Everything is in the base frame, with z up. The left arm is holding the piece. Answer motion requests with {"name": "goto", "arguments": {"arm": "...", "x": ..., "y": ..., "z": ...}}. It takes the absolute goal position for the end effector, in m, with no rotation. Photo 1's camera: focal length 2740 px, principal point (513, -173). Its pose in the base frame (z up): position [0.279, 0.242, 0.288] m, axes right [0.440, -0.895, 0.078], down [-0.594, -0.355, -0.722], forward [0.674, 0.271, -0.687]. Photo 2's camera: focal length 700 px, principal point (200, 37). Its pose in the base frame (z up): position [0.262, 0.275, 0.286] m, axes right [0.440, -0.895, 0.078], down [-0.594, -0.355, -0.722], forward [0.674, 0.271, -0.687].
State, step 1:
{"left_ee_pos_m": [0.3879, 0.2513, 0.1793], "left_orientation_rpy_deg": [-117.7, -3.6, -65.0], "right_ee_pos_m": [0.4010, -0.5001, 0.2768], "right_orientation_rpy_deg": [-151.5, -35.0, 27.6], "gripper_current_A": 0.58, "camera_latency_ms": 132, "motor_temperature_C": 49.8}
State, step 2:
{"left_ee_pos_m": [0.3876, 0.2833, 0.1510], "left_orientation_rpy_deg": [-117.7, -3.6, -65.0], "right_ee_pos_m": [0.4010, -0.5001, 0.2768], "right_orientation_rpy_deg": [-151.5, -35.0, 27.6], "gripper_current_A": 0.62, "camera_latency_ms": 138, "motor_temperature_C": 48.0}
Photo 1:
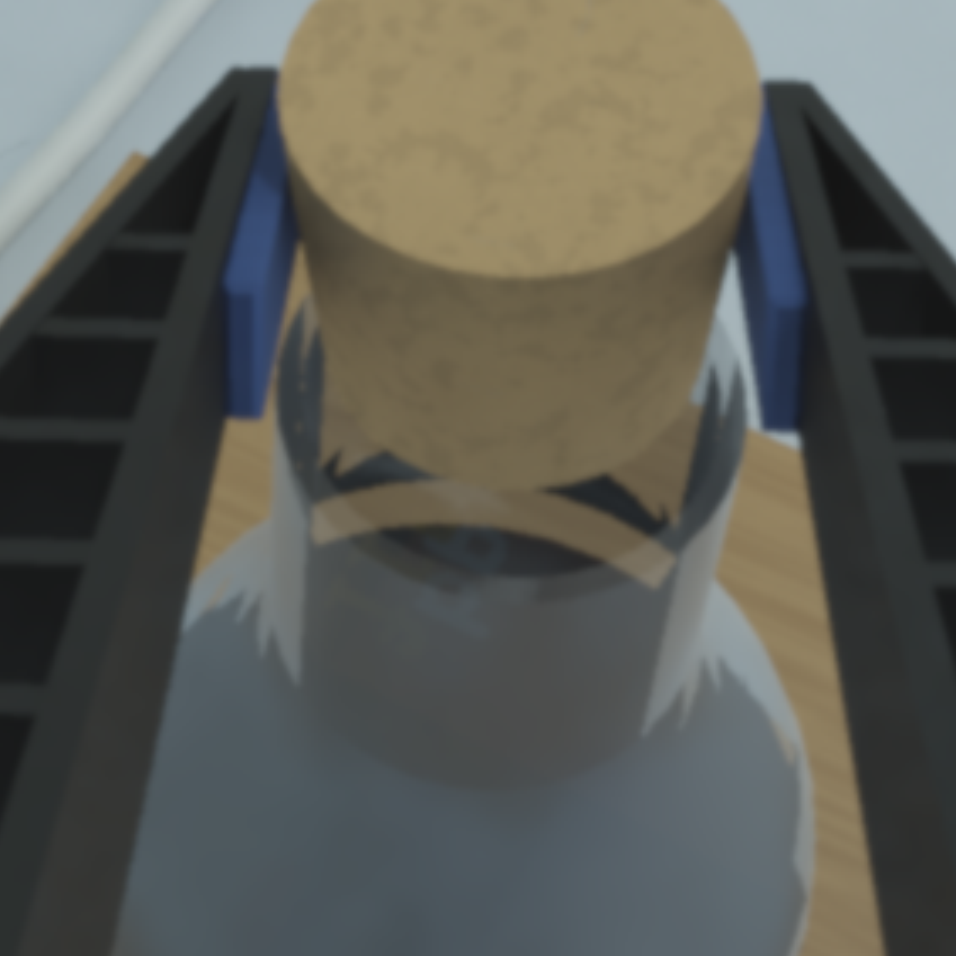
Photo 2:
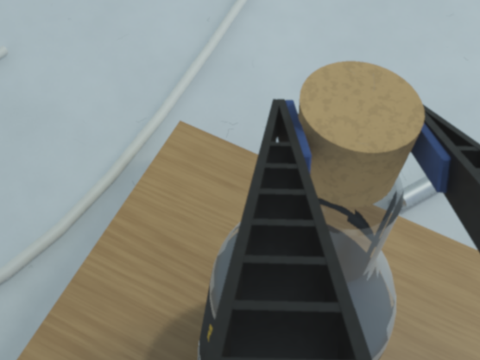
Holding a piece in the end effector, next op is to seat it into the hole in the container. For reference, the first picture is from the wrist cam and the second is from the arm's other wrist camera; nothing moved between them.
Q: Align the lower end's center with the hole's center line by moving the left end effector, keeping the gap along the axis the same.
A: {"name": "goto", "arguments": {"arm": "left", "x": 0.3868, "y": 0.2826, "z": 0.1510}}

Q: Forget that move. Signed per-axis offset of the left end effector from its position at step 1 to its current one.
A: [-0.0003, 0.0320, -0.0283]

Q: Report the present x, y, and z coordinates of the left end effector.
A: [0.3876, 0.2833, 0.1510]

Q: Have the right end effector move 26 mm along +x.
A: {"name": "goto", "arguments": {"arm": "right", "x": 0.4270, "y": -0.5001, "z": 0.2768}}
